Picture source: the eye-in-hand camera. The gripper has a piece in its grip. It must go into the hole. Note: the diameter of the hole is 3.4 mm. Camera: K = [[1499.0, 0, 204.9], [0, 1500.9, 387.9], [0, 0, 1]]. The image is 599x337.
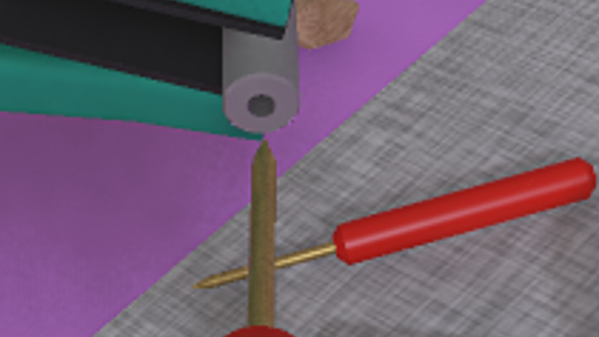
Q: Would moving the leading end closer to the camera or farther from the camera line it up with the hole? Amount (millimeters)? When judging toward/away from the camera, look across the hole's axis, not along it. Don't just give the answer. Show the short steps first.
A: Leading end at (264, 140), hole at (261, 106)
Gap along the axis ≈ 8.9 mm
Pushed straight in, it lands at (263, 87)
Its miss has a component of 18.4 px closer to the camera
Scale that way ≈ 6.53 px/mm
Offset = 18.4 / 6.53 = 2.8 mm
Answer: Farther, 2.8 mm
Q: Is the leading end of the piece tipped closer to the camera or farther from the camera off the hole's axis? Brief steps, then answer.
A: Leading end at (264, 140)
20 mm back along its center line: (262, 260)
If it were straight, that would be at (267, 272)
The difference has a component of 11.2 px closer to the camera
At about 6.49 px/mm, that's 11.2 / 6.49 = 1.7 mm
Its tail end leans asin(1.7 / 20) = 5° that way, so its leading end points farther from the camera
Answer: Farther
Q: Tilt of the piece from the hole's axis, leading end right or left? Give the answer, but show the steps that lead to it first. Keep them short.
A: Leading end at (264, 140)
20 mm back along its center line: (262, 260)
If it were straight, that would be at (267, 272)
The difference has a component of 5.6 px left
At about 9.6 px/mm, that's 5.6 / 9.6 = 0.6 mm
Its tail end leans asin(0.6 / 20) = 2° that way, so its leading end points right
Answer: Right
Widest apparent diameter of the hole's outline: 29 px
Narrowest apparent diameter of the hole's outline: 22 px
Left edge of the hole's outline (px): (246, 106)
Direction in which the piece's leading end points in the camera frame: [0.04, -0.74, 0.68]
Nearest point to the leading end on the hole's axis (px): (262, 158)
